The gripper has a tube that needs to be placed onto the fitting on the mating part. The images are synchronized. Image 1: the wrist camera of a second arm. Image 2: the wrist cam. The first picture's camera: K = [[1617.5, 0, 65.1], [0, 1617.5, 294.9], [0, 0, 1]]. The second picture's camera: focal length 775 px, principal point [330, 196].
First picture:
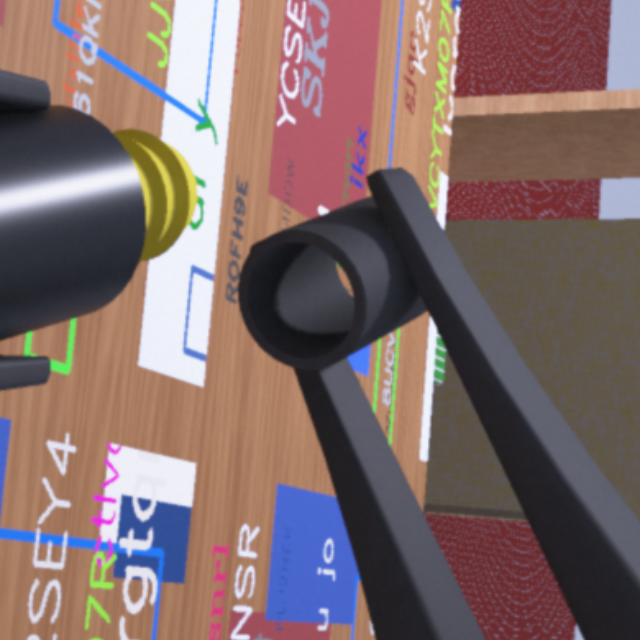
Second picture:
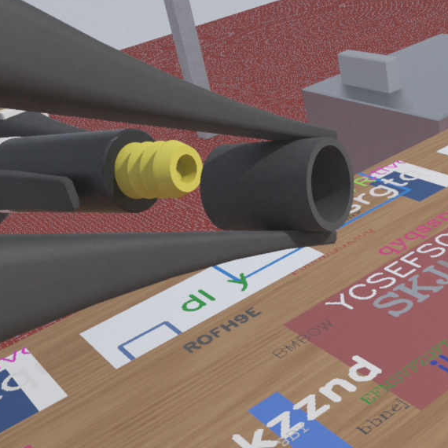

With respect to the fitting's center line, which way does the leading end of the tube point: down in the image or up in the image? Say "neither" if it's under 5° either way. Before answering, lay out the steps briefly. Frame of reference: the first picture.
Leading end at [299, 300]
20 mm back along its center line: [363, 270]
If it were straight, that would be at [365, 277]
The difference has a component of 7.3 px up in the image
At about 6.94 px/mm, that's 7.3 / 6.94 = 1.1 mm
Its rear end leans asin(1.1 / 20) = 3° that way, so its leading end points down in the image
Answer: neither
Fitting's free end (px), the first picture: [153, 191]
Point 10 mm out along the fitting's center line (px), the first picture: [197, 181]
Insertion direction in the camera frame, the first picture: [-0.59, 0.17, -0.79]
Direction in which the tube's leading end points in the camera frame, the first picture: [-0.58, 0.22, -0.79]
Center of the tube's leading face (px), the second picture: [227, 187]
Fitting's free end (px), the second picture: [186, 168]
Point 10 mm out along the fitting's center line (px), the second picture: [215, 167]
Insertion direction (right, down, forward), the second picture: [-0.84, 0.01, 0.55]
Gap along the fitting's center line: 29.2 mm
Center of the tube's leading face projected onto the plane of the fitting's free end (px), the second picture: [136, 189]
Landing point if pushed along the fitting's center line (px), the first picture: [184, 342]
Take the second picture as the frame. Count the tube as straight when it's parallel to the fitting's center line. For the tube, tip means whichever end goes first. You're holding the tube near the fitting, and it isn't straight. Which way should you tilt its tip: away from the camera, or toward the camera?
away
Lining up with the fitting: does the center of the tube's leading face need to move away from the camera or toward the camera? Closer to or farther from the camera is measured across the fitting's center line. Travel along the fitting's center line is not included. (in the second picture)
Away
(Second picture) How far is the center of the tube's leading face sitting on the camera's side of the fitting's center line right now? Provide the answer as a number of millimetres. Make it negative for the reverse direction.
17.9
